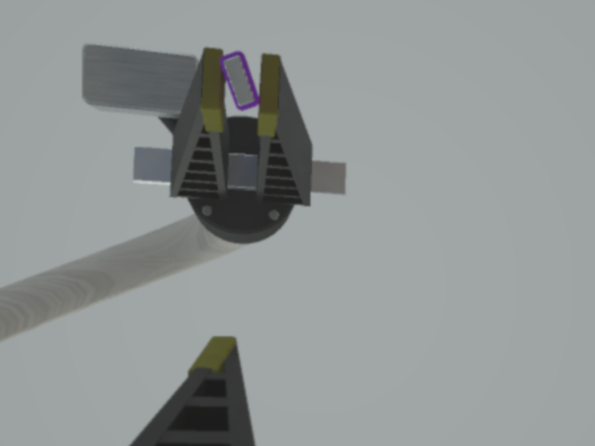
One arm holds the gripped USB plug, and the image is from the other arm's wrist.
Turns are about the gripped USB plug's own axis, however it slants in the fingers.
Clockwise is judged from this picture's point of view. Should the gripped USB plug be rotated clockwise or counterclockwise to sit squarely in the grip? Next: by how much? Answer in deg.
23.2° clockwise
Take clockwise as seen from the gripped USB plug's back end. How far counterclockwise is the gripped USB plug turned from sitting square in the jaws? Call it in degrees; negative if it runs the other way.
-23.2
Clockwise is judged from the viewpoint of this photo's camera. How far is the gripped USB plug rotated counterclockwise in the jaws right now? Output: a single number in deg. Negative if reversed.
23.2
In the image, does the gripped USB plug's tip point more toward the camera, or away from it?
toward
